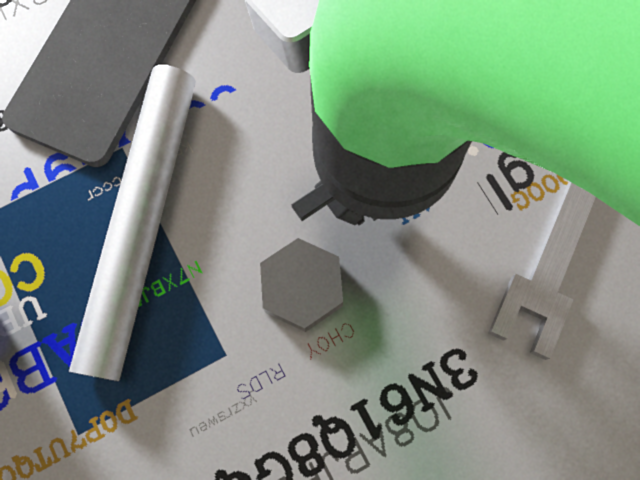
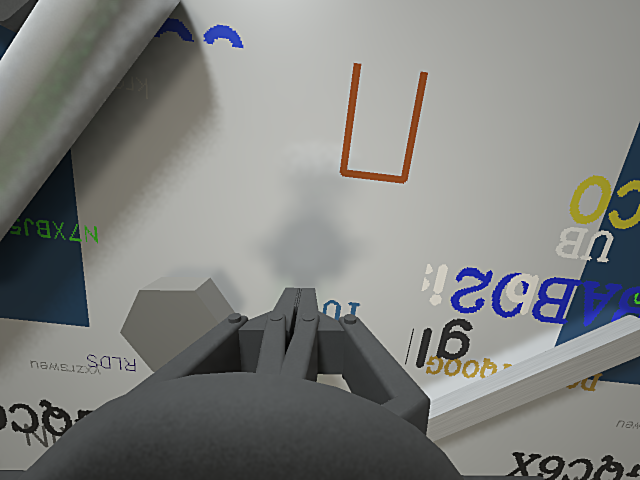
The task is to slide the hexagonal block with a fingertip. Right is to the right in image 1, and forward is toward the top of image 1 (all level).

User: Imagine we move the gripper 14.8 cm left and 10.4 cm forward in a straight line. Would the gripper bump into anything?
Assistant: Yes.
